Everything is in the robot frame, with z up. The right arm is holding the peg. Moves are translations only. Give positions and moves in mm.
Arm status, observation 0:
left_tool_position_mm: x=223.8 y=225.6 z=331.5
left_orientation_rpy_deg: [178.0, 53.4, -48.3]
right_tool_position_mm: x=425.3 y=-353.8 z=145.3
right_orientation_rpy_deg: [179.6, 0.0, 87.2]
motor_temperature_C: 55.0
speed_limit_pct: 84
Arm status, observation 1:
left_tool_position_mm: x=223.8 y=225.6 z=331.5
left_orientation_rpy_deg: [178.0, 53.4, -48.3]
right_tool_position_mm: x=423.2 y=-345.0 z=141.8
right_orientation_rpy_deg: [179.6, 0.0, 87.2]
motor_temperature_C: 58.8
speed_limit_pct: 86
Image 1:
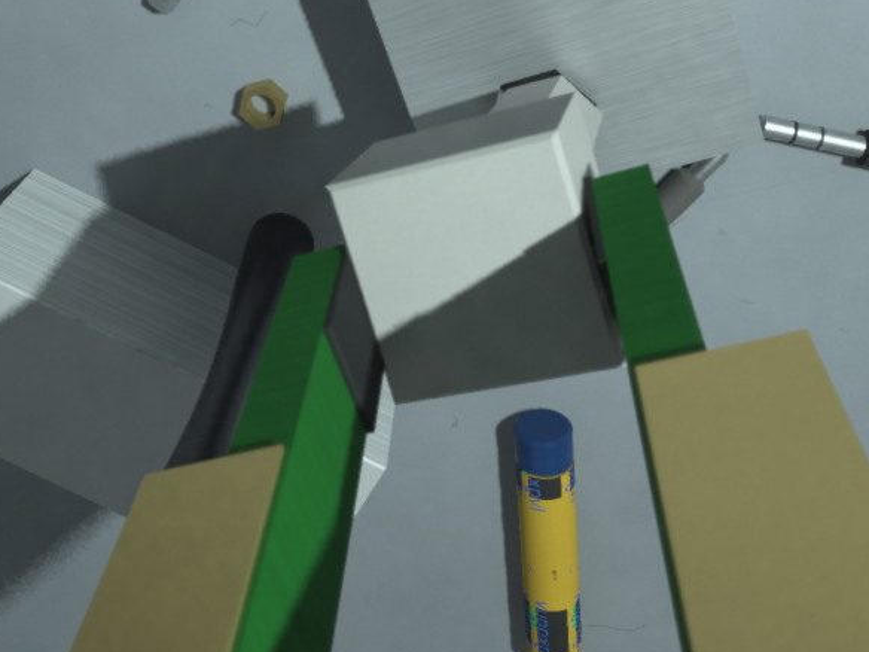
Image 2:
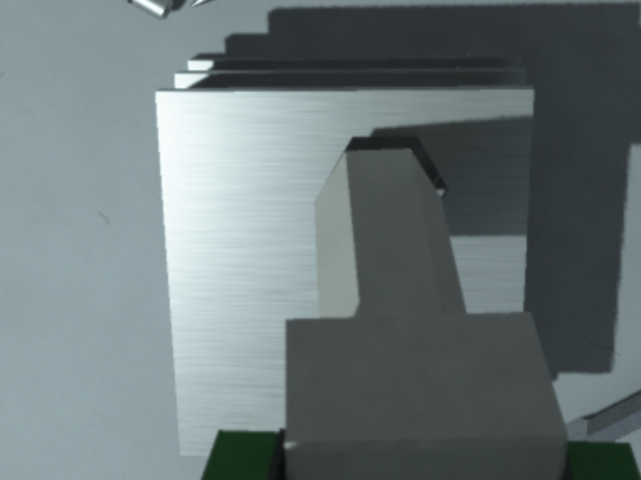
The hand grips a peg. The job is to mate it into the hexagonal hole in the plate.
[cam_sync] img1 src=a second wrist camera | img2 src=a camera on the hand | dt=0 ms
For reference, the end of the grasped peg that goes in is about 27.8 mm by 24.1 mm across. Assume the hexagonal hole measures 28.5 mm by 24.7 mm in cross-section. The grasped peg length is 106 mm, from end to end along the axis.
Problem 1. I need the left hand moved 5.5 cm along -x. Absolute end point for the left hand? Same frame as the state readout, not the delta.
x=168.8 y=225.6 z=331.5
